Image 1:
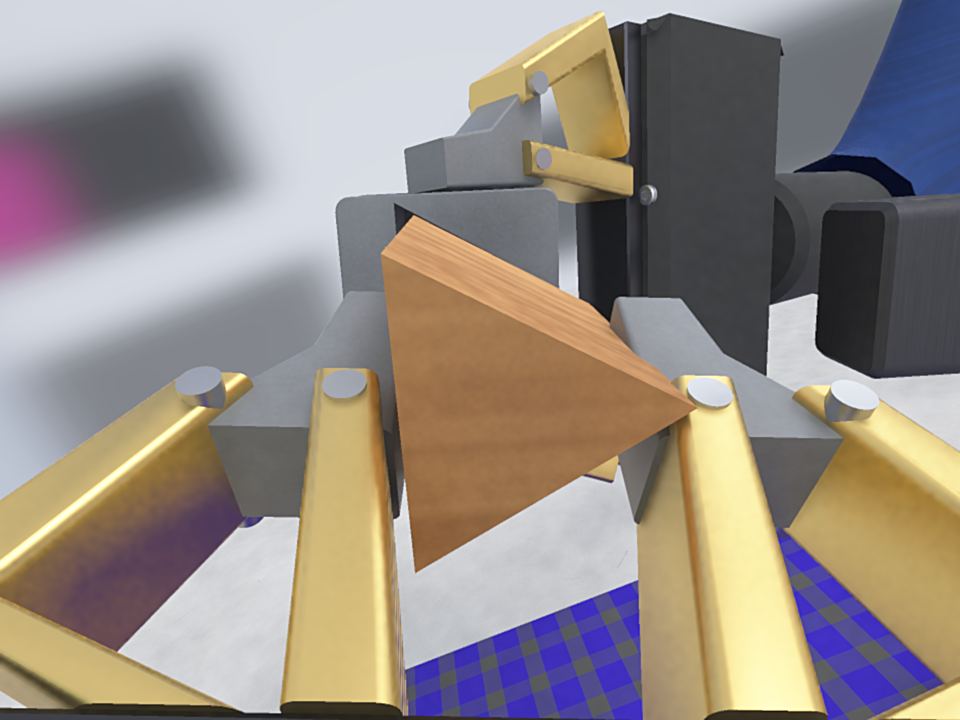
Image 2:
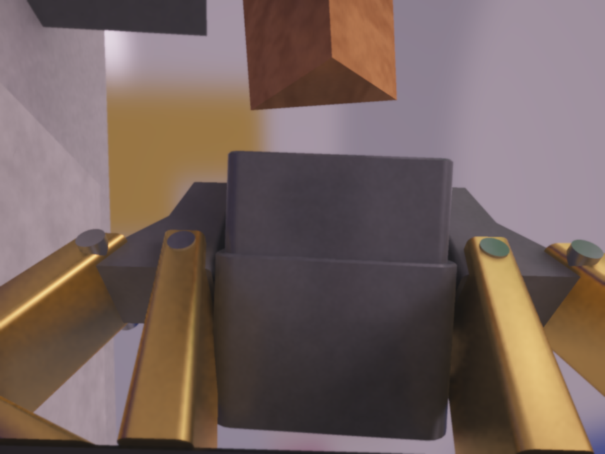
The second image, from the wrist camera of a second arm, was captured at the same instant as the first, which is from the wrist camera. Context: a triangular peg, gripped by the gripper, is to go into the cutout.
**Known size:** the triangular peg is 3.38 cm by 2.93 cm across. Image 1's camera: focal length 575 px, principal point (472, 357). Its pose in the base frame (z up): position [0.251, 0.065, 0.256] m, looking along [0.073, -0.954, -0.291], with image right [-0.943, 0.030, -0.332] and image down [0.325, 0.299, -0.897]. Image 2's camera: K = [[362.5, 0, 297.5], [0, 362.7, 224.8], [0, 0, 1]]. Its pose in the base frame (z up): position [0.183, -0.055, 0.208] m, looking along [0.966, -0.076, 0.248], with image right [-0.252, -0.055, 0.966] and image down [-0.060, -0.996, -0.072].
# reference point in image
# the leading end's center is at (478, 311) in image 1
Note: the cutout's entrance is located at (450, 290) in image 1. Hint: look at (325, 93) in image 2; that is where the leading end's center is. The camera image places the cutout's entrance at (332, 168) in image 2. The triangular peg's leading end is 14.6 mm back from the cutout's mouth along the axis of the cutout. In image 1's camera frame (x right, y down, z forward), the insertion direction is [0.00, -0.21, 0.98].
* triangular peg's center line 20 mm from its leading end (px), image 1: (484, 343)
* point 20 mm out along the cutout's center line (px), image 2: (337, 76)
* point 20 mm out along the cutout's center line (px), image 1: (445, 301)
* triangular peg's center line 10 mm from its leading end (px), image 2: (322, 42)
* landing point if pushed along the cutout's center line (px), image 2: (322, 165)

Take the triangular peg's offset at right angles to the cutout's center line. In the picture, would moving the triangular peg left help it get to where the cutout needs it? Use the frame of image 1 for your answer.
Yes

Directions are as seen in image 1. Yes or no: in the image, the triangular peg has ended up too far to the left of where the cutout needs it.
No

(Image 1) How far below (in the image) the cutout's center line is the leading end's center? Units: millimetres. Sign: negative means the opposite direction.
2
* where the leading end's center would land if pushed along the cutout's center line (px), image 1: (477, 301)

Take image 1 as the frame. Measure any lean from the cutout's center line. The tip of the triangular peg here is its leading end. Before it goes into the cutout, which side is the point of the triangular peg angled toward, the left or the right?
It's angled toward the left.

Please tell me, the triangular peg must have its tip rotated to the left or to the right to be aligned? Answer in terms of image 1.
To the right.

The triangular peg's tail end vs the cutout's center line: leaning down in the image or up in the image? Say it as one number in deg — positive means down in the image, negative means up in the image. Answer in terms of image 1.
5.9
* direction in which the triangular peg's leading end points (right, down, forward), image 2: [0.06, 0.99, 0.08]

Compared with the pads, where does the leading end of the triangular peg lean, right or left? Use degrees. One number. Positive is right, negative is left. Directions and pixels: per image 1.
-2.2
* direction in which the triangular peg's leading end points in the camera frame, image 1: [-0.04, -0.31, 0.95]
